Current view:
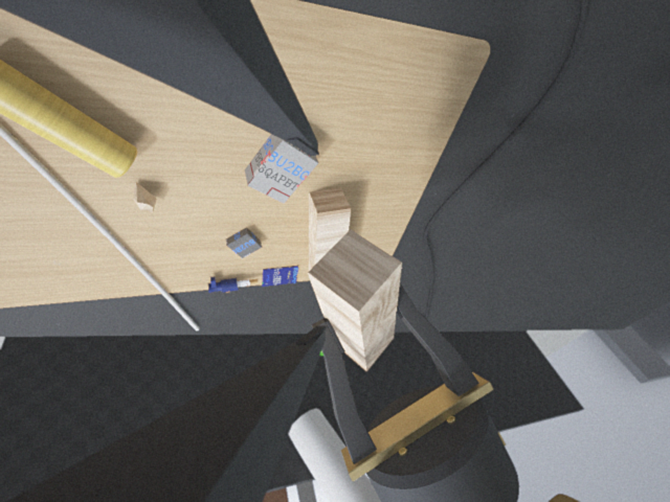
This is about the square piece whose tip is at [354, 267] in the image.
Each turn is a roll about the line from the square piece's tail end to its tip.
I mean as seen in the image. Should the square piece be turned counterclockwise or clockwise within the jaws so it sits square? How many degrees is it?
clockwise, 19.8°
